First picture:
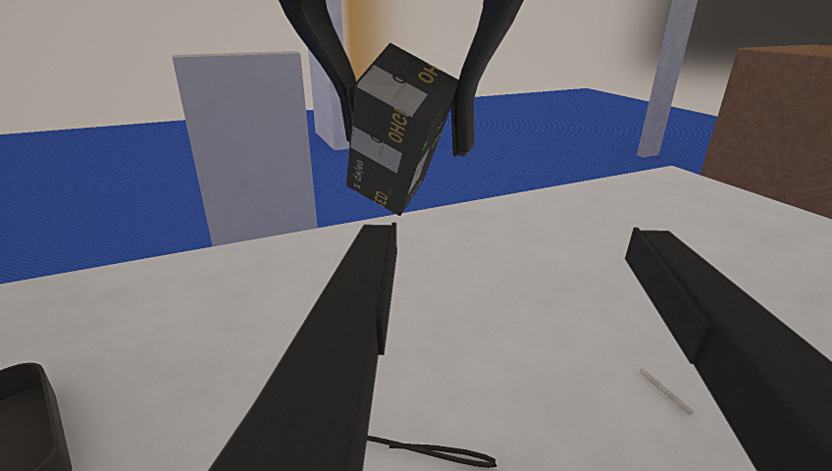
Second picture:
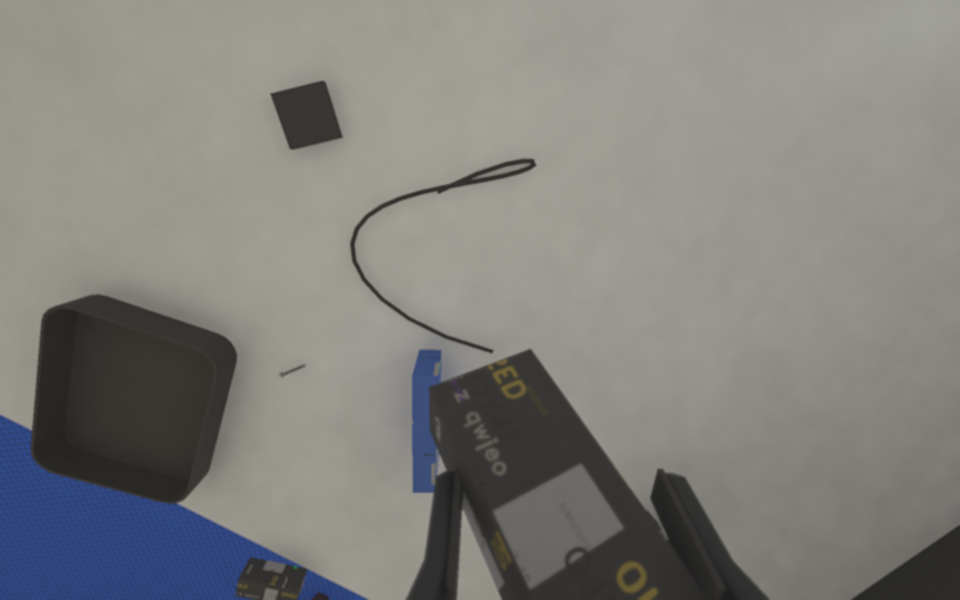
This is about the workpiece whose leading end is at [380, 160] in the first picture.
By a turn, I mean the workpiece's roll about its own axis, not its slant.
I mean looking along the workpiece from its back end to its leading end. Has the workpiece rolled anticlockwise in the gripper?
yes
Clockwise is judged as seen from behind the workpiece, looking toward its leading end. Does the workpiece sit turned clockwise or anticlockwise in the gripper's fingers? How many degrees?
anticlockwise, 27°
